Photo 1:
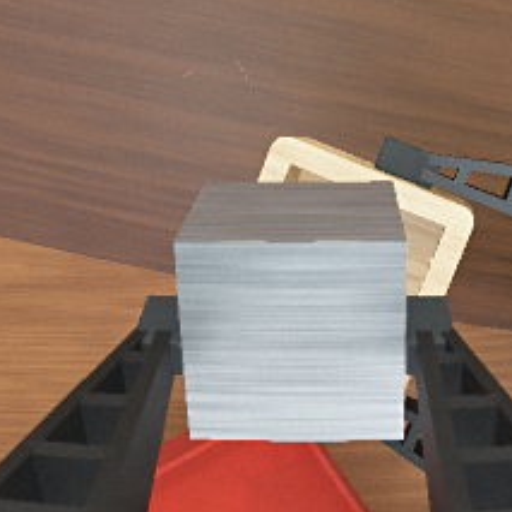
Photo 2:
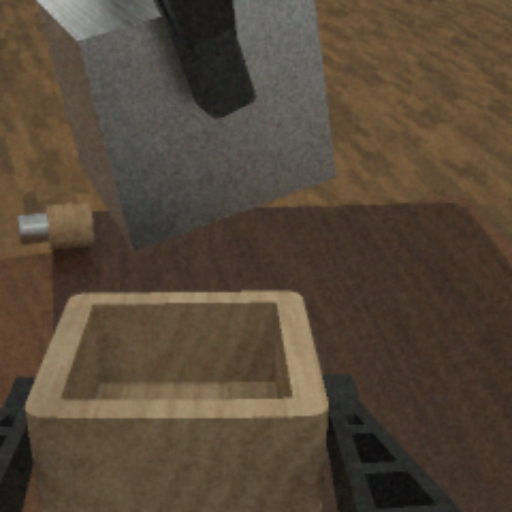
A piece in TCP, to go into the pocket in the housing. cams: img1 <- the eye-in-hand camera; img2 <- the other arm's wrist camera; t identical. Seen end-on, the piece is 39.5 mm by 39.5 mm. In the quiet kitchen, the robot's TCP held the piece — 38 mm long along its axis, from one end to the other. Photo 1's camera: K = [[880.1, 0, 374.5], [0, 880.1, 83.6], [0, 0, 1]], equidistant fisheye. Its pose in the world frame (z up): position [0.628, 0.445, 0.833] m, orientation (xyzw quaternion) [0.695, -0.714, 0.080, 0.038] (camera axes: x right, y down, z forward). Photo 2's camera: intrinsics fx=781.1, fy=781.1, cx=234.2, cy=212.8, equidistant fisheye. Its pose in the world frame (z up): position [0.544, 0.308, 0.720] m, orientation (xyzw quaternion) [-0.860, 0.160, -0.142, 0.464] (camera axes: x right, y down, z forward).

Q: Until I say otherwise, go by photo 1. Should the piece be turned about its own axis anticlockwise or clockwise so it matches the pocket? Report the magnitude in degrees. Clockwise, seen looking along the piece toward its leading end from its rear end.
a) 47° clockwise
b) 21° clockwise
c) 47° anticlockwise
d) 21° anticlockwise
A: b
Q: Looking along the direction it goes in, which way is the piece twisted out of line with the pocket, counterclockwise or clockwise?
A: It's twisted 21° counterclockwise out of line.
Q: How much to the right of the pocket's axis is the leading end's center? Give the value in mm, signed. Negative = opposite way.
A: -3
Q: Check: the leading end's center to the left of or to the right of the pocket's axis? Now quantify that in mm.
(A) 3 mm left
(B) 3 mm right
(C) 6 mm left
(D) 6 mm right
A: A
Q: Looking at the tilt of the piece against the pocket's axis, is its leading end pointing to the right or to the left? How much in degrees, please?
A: left, 8°
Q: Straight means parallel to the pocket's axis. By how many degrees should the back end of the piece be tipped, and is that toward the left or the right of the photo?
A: 8°, toward the left.
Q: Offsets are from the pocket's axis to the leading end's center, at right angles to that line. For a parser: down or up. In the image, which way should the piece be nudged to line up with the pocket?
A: down
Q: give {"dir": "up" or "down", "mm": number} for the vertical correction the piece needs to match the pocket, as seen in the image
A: {"dir": "down", "mm": 6}
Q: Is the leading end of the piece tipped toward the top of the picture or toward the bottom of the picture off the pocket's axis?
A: up
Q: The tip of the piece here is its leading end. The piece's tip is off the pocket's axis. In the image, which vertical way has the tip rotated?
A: Up
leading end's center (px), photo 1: (300, 268)
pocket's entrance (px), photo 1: (336, 271)
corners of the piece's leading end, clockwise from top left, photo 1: (205, 181), (393, 180), (391, 349), (215, 349)
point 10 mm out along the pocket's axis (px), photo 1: (331, 277)
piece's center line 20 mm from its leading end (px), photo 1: (296, 306)
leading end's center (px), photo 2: (198, 171)
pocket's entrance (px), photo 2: (180, 346)
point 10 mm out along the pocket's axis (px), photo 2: (178, 302)
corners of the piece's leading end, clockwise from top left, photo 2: (81, 167), (248, 111), (336, 177), (133, 251)
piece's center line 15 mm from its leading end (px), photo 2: (184, 102)
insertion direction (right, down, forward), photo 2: [0.01, 0.95, 0.31]
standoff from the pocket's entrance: 36 mm
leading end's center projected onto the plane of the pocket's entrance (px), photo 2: (202, 335)
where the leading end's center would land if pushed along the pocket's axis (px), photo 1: (326, 248)
